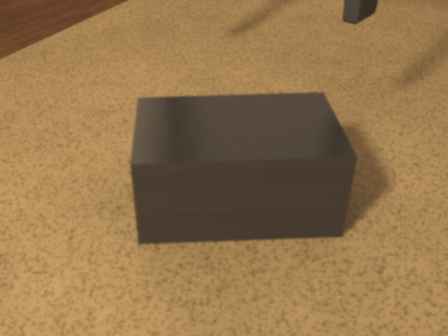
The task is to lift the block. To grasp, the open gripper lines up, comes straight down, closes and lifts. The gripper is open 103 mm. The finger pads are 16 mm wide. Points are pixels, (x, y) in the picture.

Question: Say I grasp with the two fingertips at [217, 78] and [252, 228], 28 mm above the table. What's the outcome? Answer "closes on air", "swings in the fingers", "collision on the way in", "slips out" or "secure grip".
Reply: secure grip
